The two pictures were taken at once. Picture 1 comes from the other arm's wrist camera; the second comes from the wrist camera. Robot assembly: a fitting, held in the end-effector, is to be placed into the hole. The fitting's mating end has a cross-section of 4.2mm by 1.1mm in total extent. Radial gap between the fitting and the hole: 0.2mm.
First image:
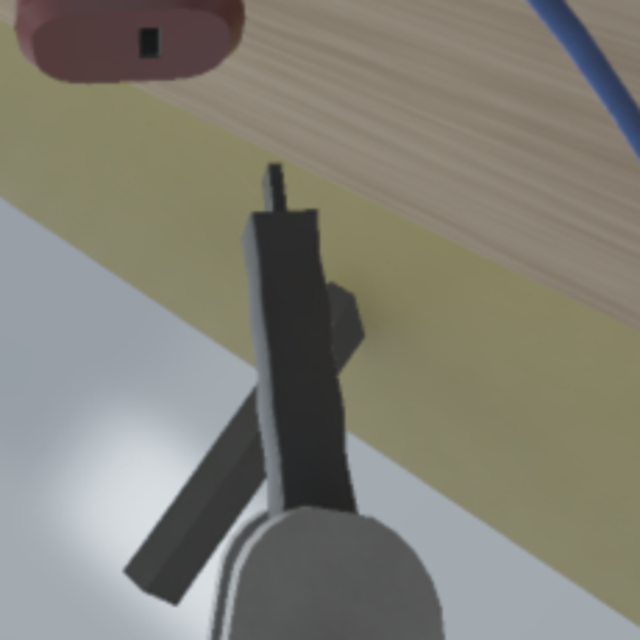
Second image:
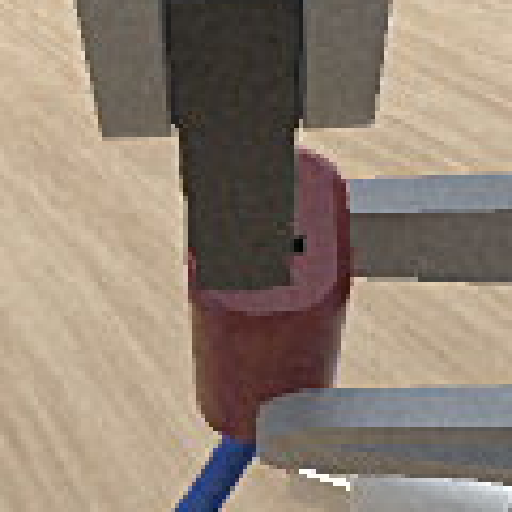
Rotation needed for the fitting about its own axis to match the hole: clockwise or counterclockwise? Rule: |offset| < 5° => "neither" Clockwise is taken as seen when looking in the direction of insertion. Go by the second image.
neither

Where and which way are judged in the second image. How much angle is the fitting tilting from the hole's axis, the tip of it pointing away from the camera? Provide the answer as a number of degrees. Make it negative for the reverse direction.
+1

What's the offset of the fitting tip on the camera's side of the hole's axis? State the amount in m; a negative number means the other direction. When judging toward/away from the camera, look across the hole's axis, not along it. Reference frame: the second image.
+0.0096

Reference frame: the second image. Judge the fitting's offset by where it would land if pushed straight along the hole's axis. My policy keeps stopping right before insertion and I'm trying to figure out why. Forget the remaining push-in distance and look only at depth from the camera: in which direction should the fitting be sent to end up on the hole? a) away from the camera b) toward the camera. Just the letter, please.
a

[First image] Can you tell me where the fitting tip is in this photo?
(271, 171)

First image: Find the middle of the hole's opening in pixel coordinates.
(149, 43)

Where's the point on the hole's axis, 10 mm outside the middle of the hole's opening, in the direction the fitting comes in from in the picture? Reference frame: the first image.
(155, 154)

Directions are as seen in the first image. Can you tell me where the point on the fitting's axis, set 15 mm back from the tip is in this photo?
(292, 357)

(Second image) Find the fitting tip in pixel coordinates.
(242, 285)

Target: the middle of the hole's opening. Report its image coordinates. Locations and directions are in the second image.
(277, 245)

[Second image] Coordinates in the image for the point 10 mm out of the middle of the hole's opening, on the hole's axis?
(281, 183)

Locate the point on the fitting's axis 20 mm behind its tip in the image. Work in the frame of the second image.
(237, 141)

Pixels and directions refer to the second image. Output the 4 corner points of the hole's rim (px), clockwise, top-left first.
(252, 239), (303, 237), (303, 252), (252, 253)

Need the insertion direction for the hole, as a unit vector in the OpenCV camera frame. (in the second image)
[0.05, 0.29, 0.96]

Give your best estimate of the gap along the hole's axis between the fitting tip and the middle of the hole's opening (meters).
0.0105

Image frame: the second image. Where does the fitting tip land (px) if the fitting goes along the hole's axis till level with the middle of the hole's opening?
(241, 343)

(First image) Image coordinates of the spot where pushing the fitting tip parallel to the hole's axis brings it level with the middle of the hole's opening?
(259, 58)

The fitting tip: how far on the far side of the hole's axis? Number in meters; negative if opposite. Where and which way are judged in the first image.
+0.0044

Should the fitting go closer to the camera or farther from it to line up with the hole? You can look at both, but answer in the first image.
Closer
